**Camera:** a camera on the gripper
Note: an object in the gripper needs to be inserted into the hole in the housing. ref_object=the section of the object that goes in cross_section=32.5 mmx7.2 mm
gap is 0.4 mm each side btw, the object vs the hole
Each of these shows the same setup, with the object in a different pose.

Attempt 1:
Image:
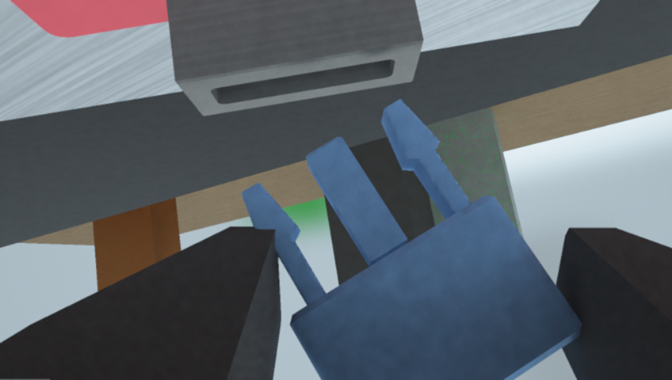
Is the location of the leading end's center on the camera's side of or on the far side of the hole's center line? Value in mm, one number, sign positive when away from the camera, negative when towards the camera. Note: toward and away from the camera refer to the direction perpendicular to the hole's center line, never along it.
-8.0
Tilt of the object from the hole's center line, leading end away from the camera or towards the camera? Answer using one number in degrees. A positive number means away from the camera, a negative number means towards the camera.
+1
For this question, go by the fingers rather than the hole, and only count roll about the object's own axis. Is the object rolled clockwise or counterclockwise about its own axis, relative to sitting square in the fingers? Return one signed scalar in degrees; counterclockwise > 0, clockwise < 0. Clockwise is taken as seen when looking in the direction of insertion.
0
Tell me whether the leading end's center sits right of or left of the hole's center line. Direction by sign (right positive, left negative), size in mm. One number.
+1.3
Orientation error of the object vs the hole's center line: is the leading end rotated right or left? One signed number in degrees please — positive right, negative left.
-22
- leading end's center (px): (323, 151)

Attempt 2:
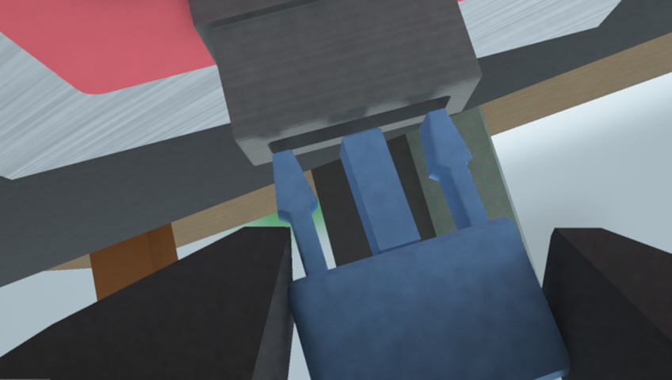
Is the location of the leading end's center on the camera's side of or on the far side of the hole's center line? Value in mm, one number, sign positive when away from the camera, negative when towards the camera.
-6.8
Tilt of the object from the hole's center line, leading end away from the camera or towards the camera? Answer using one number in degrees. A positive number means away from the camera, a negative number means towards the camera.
+4
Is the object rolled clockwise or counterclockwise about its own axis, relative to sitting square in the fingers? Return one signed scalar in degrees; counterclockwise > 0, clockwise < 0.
-4
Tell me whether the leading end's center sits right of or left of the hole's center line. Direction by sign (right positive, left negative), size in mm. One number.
-0.7
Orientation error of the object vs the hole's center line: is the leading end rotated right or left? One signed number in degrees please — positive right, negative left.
-3
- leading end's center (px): (358, 139)

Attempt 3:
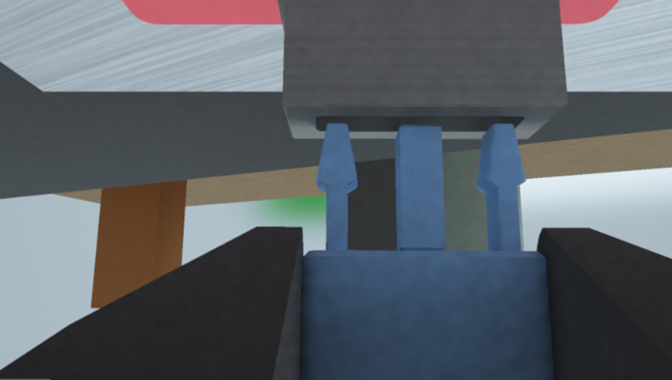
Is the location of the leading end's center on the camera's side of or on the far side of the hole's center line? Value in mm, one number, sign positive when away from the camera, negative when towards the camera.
0.0
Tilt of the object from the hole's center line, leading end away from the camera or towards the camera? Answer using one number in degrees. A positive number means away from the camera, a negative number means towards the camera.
0
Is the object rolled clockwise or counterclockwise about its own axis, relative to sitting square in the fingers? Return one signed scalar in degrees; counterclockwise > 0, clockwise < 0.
0
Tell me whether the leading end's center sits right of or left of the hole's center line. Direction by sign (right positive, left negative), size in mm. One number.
0.0
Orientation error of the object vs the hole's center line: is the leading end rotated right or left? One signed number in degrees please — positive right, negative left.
0
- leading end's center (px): (417, 130)

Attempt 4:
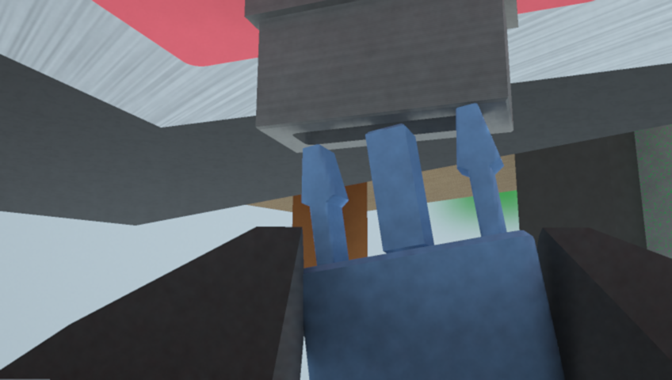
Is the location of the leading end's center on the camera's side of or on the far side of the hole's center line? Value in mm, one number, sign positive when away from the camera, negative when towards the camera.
-5.7
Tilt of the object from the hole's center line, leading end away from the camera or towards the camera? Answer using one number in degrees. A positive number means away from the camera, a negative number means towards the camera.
+1
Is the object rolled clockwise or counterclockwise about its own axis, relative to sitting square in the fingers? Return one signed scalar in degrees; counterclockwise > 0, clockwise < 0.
+22
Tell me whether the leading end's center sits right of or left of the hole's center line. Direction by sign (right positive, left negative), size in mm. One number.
+0.9
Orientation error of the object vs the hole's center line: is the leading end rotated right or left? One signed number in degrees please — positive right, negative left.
-8
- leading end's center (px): (390, 132)

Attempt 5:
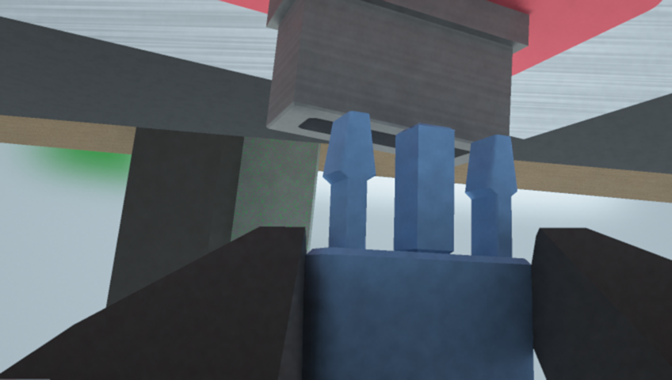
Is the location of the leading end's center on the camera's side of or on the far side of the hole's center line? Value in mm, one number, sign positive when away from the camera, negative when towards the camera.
-13.2
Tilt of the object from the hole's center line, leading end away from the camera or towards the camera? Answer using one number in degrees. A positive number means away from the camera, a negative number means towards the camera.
-2
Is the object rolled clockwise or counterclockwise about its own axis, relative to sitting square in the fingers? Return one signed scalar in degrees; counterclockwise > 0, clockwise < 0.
-23
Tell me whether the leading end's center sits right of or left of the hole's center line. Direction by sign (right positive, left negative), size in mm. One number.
+6.3
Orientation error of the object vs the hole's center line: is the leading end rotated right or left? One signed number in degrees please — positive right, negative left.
-3
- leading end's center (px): (424, 129)

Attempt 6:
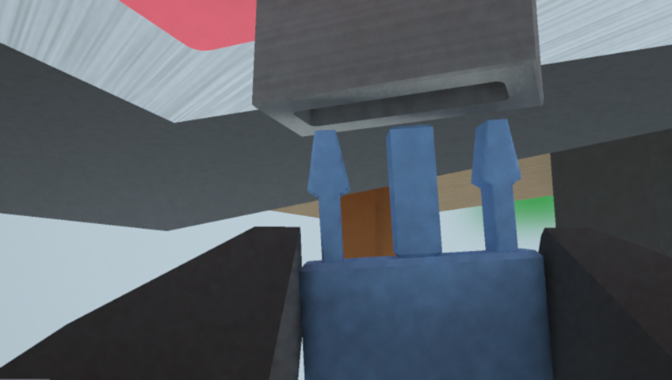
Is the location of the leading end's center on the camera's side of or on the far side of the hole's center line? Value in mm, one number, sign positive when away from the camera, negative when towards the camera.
+1.5
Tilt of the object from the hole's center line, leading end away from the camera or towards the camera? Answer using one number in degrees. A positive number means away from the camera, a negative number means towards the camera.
-9
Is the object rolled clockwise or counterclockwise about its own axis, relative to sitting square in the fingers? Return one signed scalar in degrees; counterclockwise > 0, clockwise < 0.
0
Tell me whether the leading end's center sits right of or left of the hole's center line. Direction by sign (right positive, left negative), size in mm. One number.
+1.8
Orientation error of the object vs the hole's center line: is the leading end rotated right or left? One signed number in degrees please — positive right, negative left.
-3
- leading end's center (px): (408, 129)

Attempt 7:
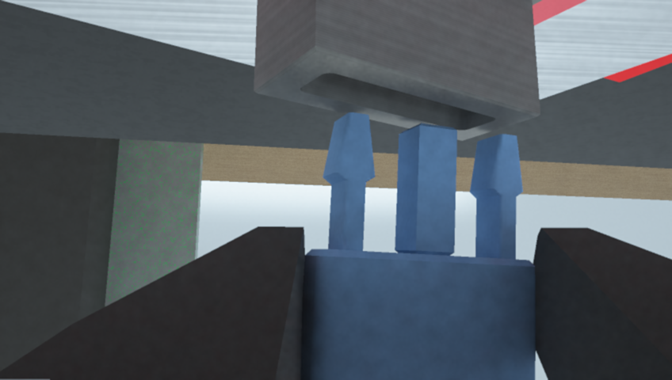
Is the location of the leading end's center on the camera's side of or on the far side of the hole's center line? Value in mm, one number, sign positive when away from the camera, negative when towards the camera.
+5.4
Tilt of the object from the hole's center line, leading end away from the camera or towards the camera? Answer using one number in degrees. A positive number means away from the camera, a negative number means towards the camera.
-4
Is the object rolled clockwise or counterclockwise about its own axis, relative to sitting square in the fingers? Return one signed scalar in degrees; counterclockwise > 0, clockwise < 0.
-20
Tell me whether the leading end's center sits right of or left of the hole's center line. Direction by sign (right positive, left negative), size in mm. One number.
+3.3
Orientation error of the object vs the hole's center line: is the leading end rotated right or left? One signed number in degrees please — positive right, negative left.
+3
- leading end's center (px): (427, 129)

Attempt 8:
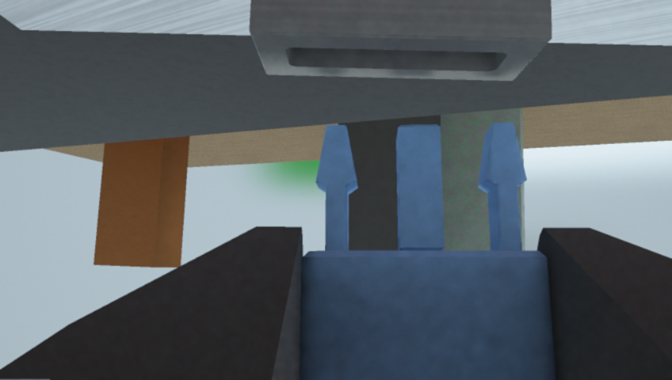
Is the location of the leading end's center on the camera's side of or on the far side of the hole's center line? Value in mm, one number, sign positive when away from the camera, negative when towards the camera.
+6.1
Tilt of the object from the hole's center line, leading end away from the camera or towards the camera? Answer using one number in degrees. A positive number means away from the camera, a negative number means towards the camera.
+3
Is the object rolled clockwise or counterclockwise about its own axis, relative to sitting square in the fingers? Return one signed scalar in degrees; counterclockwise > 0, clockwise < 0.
+3
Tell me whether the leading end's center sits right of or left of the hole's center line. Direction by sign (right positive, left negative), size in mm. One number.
+3.8
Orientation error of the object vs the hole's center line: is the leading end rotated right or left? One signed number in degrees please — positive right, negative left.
-2
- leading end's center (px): (417, 130)
